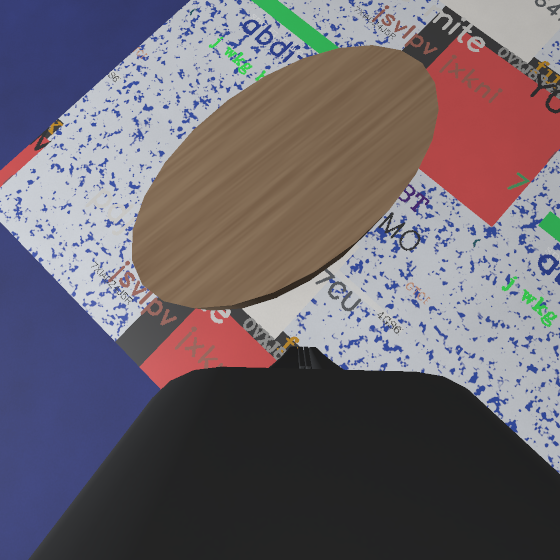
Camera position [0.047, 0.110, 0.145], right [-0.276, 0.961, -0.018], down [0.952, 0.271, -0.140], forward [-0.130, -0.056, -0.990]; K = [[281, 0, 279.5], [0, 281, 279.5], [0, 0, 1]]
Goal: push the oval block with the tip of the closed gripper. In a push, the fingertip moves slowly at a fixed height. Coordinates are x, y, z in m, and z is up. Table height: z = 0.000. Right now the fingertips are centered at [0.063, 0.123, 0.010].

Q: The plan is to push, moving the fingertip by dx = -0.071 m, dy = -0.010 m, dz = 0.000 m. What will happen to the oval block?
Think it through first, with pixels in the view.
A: The push goes from [302, 361] to [321, 215].
In the view, it goes mostly up.
The center of mass is at [288, 184]. Projected to the push's height, it's at [288, 189].
The push's line passes right of the center of mass.
Pushing up, right of the center of mass, turns it counterclockwise.
Answer: It slides, and turns counterclockwise by about 10° (seen from above).

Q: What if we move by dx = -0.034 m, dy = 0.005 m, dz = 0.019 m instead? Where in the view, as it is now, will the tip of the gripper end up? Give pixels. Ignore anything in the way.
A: [339, 291]

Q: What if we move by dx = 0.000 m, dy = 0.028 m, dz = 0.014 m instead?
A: [370, 386]

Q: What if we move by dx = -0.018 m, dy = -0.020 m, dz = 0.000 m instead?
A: [271, 313]
